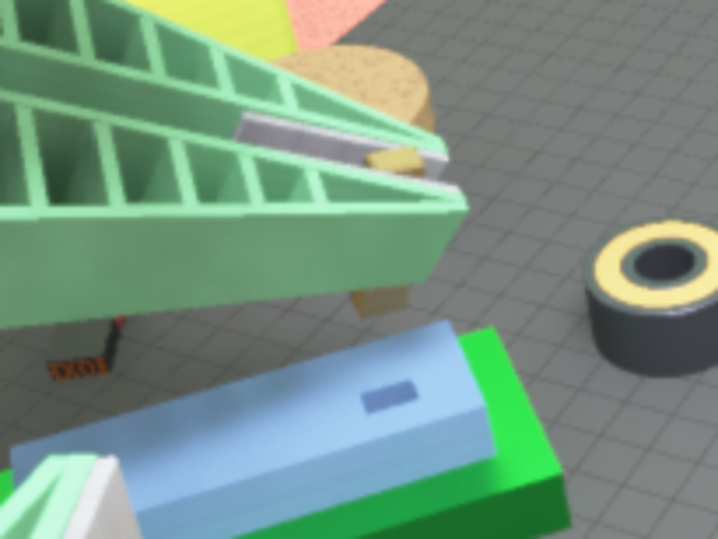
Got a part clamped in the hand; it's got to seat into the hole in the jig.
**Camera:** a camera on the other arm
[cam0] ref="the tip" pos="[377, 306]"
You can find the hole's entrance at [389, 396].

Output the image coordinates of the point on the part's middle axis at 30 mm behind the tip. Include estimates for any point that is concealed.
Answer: [395, 161]
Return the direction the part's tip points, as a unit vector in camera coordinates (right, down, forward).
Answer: [-0.22, 0.62, 0.76]
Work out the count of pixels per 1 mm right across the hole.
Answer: 6.5
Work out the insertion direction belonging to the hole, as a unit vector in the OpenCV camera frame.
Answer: [0.09, 0.73, 0.68]
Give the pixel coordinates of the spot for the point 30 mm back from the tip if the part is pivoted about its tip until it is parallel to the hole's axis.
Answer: [333, 140]
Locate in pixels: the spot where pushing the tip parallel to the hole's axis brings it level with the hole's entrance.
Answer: [390, 352]
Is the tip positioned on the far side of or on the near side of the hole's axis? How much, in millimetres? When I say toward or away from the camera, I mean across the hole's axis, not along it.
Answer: Far side, 10.7 mm
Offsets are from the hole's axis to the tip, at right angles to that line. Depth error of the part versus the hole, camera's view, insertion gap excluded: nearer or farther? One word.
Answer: farther
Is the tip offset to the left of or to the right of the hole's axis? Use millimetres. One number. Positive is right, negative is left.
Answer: 1.9
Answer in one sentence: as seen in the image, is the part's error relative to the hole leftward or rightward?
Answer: Its error is rightward.
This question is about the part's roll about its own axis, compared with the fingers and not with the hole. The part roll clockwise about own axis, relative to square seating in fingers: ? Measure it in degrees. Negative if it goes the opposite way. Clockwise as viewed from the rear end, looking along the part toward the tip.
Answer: -10.2
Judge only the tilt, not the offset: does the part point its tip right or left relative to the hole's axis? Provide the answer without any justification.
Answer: Left
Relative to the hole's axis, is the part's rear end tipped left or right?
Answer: Right
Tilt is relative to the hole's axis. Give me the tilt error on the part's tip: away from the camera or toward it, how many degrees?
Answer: Away from the camera, 12.9°
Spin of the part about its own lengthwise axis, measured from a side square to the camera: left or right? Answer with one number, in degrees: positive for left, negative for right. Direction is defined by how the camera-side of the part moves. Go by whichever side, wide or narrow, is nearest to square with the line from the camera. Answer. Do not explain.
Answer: -28.3
